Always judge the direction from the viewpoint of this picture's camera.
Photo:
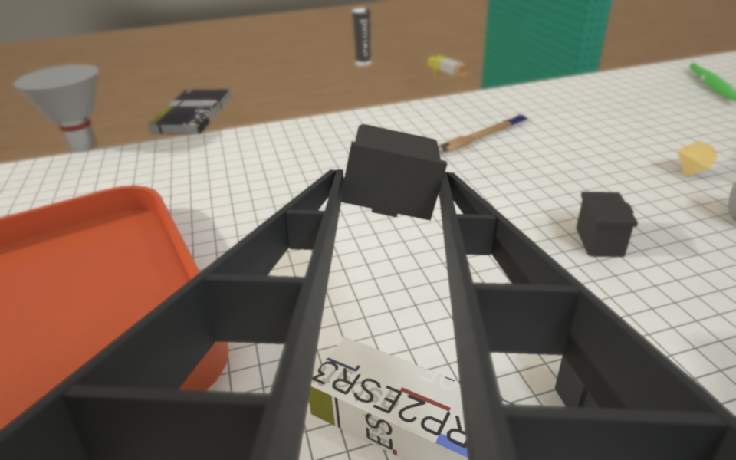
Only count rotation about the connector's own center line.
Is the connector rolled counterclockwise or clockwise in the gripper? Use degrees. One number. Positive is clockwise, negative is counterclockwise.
+11
